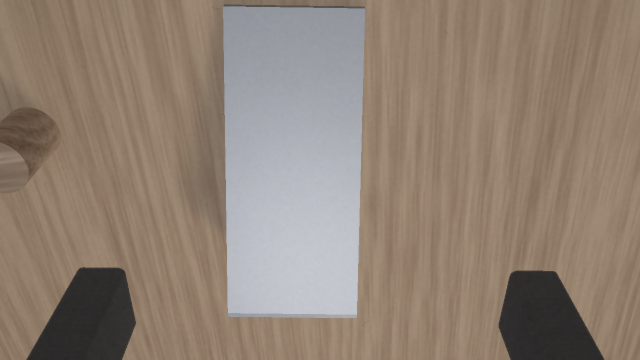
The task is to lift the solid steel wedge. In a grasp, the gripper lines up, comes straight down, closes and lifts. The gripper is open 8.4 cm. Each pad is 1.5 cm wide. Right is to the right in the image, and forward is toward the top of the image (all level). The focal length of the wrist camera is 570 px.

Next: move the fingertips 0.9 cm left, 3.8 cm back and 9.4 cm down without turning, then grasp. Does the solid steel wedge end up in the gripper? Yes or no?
Yes

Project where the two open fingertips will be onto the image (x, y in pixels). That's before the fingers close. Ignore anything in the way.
(193, 210) and (402, 212)

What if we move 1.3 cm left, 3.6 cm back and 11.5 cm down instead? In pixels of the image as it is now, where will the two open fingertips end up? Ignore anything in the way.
(192, 179) and (386, 181)
